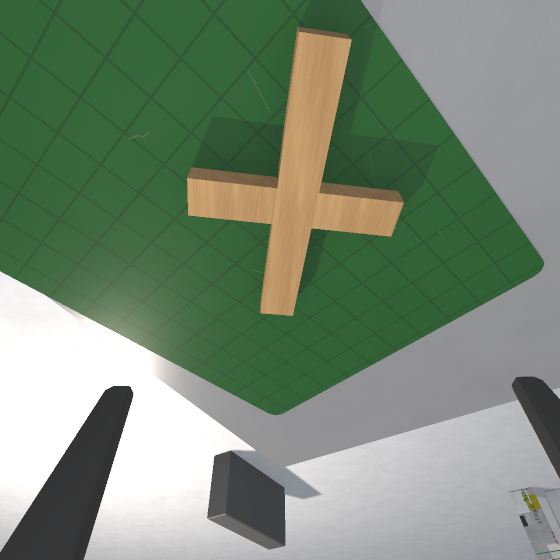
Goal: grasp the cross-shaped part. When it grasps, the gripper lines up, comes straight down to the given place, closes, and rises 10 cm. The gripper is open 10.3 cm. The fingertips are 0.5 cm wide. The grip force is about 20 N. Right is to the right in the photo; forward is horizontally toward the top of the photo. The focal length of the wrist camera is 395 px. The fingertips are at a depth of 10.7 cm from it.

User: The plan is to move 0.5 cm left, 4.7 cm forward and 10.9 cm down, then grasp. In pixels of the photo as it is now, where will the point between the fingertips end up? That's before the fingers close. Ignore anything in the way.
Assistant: (293, 86)

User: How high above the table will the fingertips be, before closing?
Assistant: 0.4 cm

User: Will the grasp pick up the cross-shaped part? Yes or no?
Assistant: Yes
